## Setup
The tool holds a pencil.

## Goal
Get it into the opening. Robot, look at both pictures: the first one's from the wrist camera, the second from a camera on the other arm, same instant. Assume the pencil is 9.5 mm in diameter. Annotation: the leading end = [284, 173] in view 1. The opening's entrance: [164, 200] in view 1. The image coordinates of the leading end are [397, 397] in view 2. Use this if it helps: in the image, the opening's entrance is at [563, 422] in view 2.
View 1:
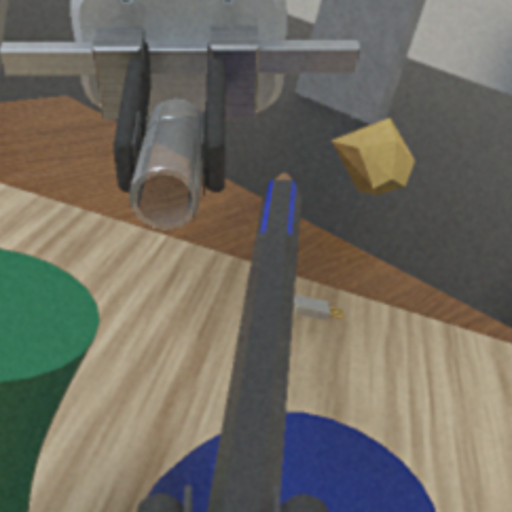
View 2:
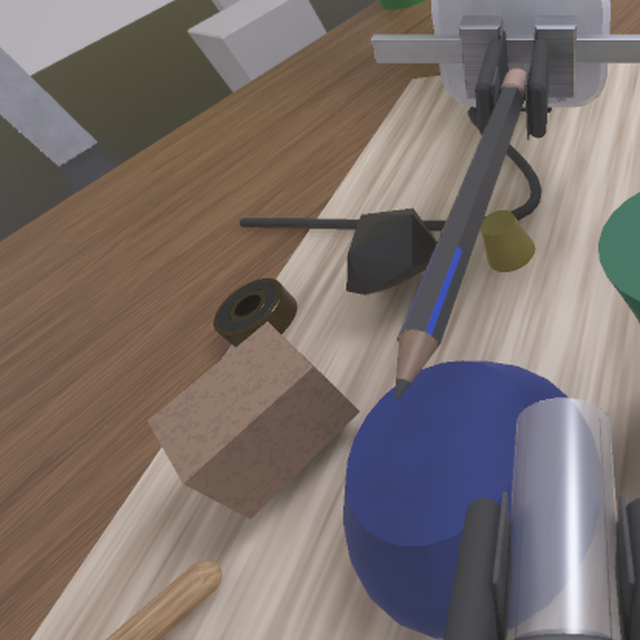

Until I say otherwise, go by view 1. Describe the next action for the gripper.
Tilt the pencil's rear end 7° right, pivoting on its leading end. Shift the pencil 31.9 mm left and 8.8 mm farther from the camera. Then push it straight in.
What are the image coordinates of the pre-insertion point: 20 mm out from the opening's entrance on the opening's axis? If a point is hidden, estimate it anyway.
[158, 236]
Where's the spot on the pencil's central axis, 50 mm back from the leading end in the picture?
[272, 272]
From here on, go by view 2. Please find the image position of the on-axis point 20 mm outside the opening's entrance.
[563, 343]
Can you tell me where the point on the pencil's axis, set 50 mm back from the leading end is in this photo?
[461, 228]
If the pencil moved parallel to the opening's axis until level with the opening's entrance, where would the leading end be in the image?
[396, 400]
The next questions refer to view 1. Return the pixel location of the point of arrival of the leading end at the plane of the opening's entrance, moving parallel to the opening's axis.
[284, 171]
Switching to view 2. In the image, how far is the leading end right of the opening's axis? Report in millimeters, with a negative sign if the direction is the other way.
-32.9
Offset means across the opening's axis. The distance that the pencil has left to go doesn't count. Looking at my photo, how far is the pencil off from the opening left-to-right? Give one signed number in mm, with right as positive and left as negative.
-32.9 mm
